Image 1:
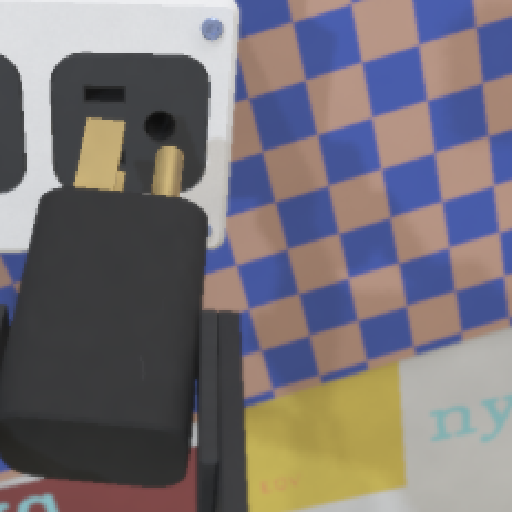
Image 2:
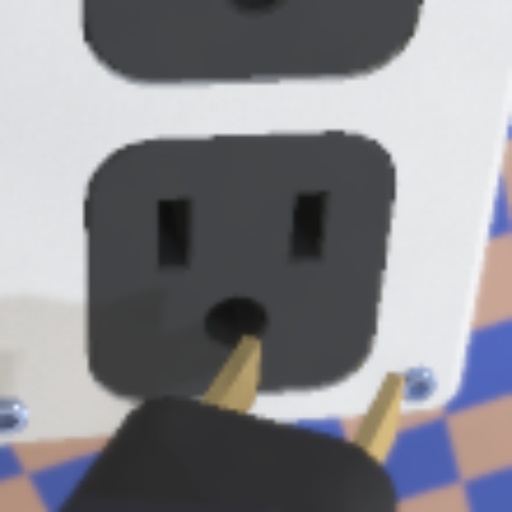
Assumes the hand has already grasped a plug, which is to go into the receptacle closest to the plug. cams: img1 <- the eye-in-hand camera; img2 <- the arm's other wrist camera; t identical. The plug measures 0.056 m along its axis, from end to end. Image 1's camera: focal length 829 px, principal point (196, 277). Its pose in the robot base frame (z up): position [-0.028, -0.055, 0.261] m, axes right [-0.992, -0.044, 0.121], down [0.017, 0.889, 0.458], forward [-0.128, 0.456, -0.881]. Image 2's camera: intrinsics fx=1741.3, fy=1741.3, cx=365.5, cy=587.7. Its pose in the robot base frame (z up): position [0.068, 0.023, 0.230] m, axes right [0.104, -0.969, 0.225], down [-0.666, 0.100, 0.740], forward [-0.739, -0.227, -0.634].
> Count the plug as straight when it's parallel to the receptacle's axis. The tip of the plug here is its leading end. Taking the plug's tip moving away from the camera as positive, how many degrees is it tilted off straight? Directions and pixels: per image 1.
-27.7°

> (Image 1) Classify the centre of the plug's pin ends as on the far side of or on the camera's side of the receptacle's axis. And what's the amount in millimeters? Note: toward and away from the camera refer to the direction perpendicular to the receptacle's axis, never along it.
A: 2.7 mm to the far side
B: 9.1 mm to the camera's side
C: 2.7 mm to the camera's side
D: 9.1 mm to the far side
C

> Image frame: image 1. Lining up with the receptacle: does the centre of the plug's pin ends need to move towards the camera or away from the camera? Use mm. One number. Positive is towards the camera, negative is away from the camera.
-2.7

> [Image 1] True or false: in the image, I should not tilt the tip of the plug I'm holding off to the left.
False

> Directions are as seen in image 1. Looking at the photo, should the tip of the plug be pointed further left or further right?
It should be pointed further left.
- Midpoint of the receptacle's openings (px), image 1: (130, 126)
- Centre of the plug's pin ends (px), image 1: (136, 149)
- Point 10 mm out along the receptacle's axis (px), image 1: (133, 142)
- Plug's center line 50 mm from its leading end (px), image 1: (97, 412)
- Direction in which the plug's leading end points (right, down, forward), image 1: [0.07, -0.83, 0.56]
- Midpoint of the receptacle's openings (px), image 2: (238, 275)
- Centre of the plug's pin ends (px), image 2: (315, 434)
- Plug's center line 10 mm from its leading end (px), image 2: (281, 495)
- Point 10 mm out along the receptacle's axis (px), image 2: (258, 343)
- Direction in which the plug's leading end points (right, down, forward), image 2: [0.26, -0.58, 0.77]
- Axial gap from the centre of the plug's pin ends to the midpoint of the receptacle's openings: 22.6 mm
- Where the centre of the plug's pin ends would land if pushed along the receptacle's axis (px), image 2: (267, 272)
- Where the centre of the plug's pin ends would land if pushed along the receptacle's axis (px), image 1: (130, 113)
